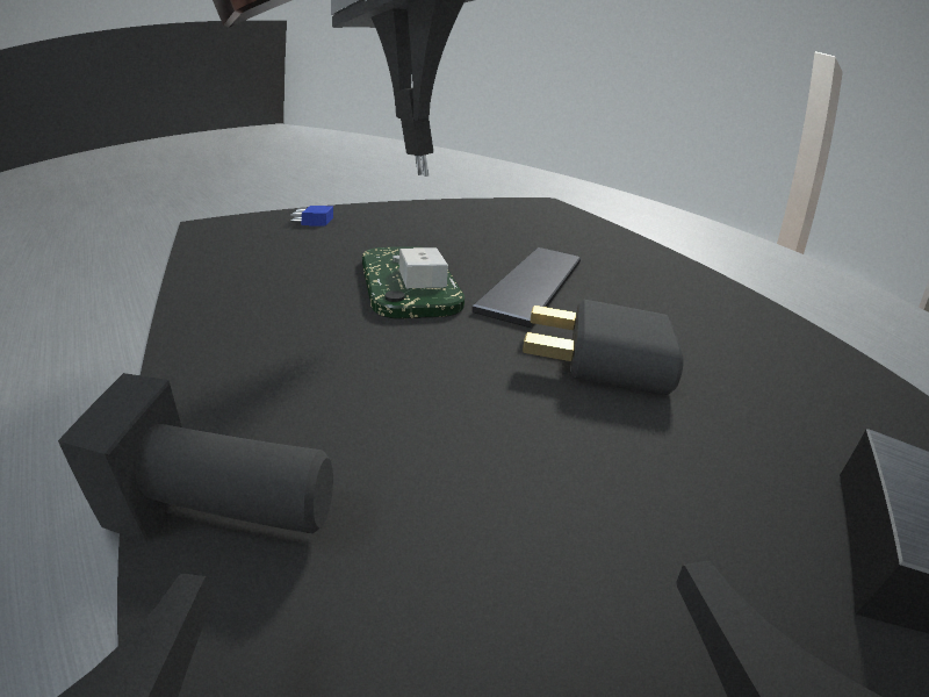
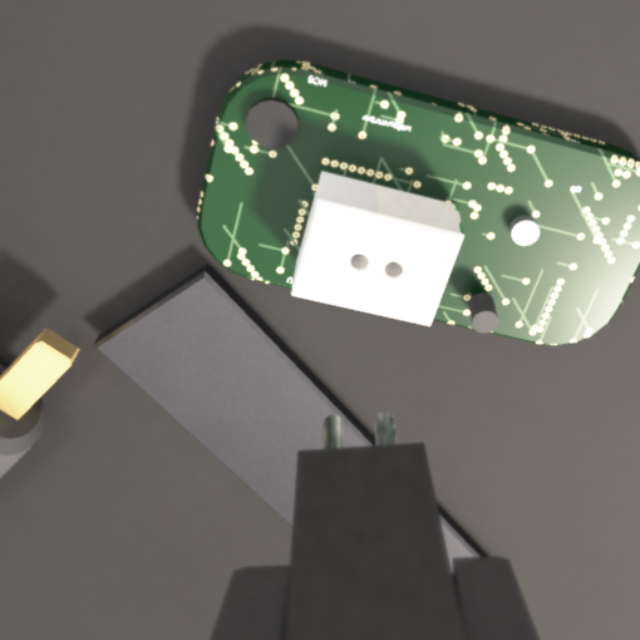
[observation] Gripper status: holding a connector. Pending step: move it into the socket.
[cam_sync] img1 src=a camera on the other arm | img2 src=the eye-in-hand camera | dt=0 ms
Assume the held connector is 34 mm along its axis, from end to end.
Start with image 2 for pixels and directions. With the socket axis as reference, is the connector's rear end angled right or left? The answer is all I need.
Right
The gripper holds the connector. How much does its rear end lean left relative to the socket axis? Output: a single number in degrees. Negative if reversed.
-3
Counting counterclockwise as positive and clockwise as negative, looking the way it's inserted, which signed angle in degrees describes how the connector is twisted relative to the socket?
16°
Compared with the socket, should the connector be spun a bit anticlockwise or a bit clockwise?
clockwise
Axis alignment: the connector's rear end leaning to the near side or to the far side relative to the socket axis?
Near side
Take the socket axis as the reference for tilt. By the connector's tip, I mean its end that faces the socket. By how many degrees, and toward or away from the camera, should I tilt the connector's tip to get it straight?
12 degrees, toward the camera.
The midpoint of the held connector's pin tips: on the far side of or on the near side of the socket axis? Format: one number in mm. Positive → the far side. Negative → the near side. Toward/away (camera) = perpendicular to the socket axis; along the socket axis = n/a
-2.6
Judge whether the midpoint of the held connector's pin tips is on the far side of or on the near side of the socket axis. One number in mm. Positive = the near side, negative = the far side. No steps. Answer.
2.6
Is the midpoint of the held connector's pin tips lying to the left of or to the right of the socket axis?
Left
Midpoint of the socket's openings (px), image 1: x=422, y=256
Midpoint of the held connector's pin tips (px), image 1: x=423, y=175
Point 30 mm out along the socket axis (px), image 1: x=426, y=183
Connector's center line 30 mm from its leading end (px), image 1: x=411, y=97
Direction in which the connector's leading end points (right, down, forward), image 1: [0.12, 0.84, 0.53]
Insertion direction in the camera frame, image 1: [-0.08, 0.87, 0.49]
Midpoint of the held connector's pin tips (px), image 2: x=358, y=422
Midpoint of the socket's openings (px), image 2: x=376, y=266
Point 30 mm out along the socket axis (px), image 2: x=377, y=418
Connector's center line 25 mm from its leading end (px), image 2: x=372, y=623
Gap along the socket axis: 33.4 mm
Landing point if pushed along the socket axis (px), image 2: x=362, y=250
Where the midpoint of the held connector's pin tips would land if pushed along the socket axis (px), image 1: x=419, y=258
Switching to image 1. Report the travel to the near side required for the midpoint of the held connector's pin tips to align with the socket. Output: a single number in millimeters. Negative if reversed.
-2.9
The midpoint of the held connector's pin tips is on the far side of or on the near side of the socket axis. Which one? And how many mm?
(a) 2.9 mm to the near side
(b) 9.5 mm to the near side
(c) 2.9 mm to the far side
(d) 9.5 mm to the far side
a
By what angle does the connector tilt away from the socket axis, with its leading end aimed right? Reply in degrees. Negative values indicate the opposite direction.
12
